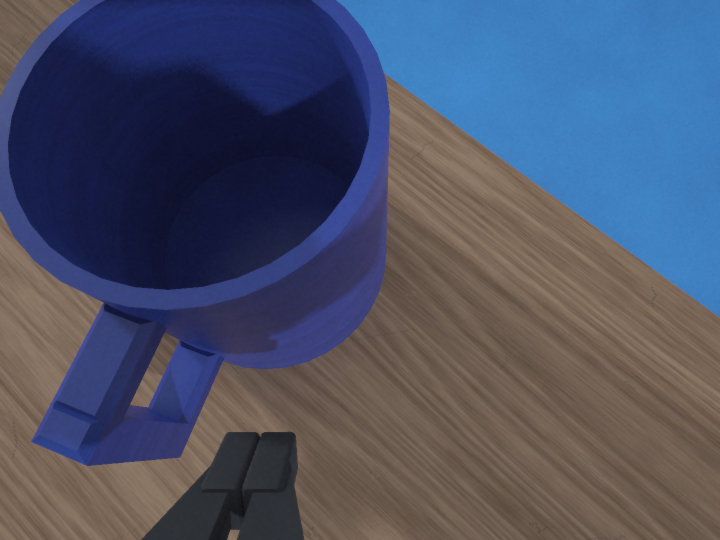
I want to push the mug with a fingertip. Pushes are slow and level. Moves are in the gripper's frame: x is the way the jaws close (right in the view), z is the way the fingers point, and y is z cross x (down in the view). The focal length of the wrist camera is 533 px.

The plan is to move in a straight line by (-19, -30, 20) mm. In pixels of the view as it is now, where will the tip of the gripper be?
(183, 276)

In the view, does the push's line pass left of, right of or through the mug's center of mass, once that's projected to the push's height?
Left of it

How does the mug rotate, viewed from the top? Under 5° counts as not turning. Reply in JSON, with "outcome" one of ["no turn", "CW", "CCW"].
{"outcome": "CW"}
